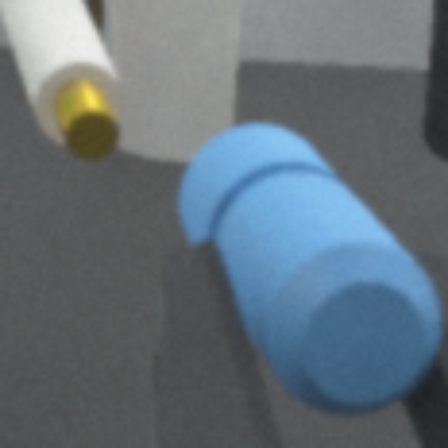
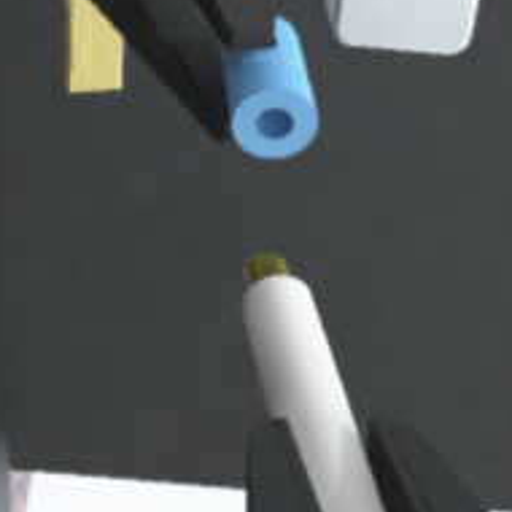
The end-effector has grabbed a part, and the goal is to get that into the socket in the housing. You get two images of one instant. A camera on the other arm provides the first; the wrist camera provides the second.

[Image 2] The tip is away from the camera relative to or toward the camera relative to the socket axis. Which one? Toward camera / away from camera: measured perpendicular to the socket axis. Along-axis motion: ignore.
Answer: Away
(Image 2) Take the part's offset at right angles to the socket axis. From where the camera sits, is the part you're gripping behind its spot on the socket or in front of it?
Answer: Behind
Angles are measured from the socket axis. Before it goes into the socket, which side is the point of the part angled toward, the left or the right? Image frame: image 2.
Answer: It's angled toward the left.
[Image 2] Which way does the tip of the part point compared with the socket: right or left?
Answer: Left
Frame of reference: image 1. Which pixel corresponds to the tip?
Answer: [92, 135]
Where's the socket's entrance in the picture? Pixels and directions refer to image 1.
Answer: [253, 198]
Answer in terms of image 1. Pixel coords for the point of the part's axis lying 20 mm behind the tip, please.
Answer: [58, 50]
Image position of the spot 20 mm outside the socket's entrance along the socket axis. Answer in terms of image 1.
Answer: [187, 110]
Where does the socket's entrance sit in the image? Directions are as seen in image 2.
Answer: [274, 124]
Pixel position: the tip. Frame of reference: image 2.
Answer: [265, 268]
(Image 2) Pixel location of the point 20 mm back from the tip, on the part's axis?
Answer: [298, 378]
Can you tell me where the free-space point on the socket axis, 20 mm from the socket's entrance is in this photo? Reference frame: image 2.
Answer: [292, 211]
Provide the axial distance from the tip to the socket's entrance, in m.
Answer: 0.022
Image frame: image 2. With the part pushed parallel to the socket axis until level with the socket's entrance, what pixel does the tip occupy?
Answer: [249, 169]
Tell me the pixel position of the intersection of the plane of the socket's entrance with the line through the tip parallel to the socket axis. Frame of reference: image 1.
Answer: [150, 234]
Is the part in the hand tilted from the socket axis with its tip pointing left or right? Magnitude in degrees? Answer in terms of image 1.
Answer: 2° left
